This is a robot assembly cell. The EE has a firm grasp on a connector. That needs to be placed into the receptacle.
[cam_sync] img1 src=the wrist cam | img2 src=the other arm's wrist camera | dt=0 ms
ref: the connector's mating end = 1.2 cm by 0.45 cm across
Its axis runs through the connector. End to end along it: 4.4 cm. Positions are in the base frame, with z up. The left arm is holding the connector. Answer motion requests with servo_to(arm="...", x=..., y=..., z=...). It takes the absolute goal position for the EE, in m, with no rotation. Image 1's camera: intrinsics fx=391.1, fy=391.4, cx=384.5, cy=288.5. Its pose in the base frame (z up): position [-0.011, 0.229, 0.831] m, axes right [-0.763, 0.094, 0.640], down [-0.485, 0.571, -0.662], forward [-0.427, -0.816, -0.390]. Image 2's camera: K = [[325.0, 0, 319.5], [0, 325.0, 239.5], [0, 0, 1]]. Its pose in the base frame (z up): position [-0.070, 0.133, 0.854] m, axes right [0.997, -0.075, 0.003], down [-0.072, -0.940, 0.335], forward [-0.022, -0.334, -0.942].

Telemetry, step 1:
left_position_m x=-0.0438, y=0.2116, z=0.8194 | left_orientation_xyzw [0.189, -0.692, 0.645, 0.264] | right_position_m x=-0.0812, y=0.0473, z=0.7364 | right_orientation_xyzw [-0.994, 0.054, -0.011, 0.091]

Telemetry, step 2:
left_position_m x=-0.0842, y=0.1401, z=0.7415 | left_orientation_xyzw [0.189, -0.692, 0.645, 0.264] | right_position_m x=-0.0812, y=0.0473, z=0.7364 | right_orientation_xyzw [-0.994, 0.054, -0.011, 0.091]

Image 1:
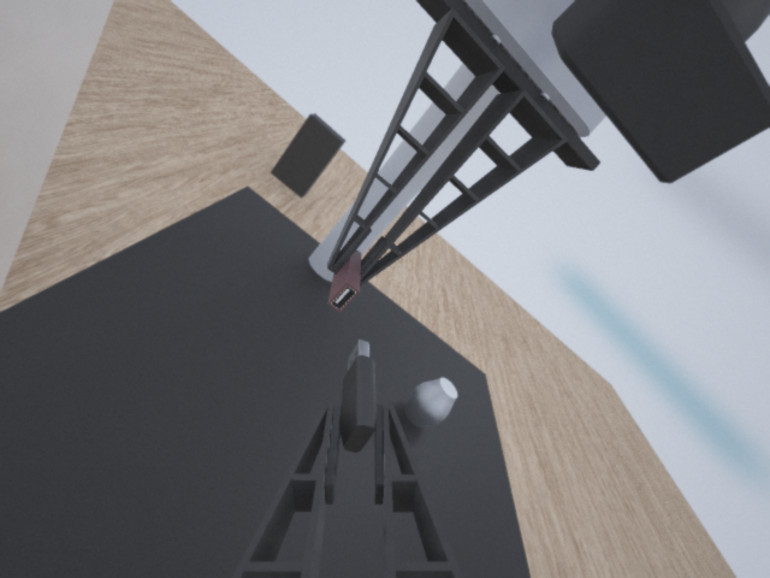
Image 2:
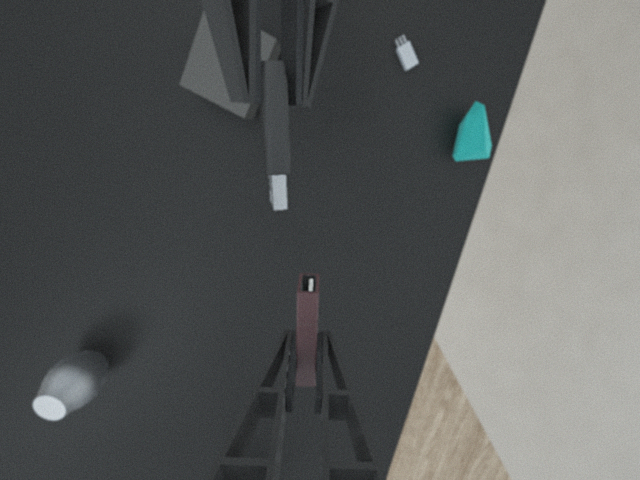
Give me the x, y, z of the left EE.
x=-0.0842, y=0.1401, z=0.7415

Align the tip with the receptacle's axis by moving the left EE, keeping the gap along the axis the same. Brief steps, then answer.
Now at x=-0.0842, y=0.1401, z=0.7415
Move by x=0.0112, y=-0.0013, z=0.0015
x: -0.0842 + 0.0112 = -0.0730
y: 0.1401 - 0.0013 = 0.1388
z: 0.7415 + 0.0015 = 0.7430
=> servo_to(arm="left", x=-0.0730, y=0.1388, z=0.7430)

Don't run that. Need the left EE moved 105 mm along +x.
servo_to(arm="left", x=0.0208, y=0.1401, z=0.7415)

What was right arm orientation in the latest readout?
[-0.994, 0.054, -0.011, 0.091]
